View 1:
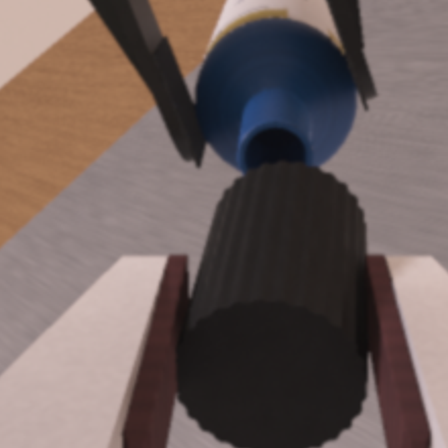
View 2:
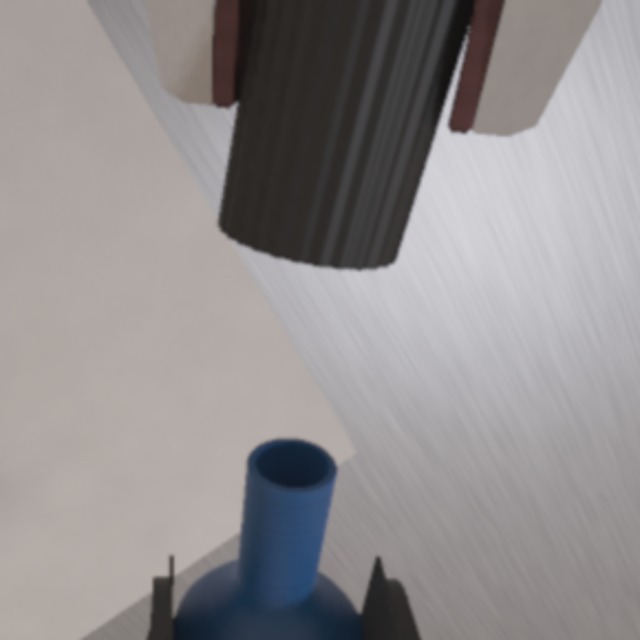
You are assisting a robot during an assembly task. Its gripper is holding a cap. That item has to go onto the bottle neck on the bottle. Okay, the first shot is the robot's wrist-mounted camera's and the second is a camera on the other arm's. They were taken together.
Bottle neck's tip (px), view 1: [275, 157]
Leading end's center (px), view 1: [289, 229]
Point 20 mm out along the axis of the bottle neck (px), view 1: [275, 210]
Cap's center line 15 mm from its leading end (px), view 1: [278, 314]
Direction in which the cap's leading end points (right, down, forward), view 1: [0.08, -0.40, 0.91]
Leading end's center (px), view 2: [306, 239]
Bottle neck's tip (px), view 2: [292, 463]
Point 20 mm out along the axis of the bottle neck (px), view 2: [315, 299]
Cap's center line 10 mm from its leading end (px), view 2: [336, 115]
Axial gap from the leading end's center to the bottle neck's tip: 25.6 mm
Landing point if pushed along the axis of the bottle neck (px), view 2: [278, 461]
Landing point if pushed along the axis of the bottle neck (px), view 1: [287, 157]
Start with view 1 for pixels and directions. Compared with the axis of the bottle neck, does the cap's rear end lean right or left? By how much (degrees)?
Left, 5 degrees
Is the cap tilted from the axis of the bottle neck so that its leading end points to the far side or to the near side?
Near side
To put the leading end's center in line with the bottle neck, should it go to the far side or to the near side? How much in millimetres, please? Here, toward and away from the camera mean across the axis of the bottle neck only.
0.0 mm
